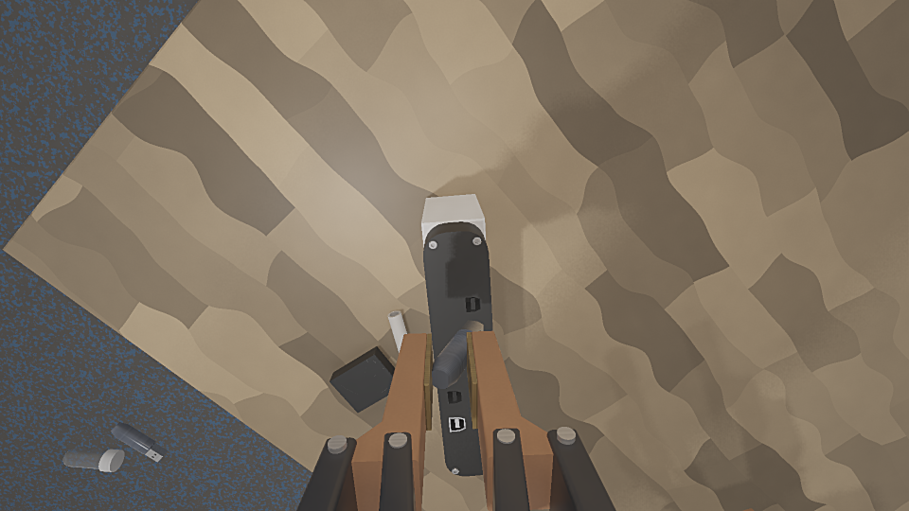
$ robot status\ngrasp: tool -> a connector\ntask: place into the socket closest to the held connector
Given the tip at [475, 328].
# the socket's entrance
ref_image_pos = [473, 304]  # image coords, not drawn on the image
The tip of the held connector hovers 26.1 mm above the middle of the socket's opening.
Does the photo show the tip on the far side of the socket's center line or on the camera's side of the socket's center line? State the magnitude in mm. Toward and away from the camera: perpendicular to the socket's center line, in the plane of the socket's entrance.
0.6 mm to the camera's side
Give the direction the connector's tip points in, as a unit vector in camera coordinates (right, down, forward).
[0.35, -0.26, 0.90]
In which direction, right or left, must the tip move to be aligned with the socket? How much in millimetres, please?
0.5 mm right
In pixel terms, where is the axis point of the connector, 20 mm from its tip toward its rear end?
[461, 349]
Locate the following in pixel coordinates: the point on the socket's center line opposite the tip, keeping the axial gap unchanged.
[477, 329]
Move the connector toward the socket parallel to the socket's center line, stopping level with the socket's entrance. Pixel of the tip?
[472, 303]
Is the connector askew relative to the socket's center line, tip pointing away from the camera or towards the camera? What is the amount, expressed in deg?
7° away
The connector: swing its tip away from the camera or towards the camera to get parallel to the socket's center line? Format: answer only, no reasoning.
Towards
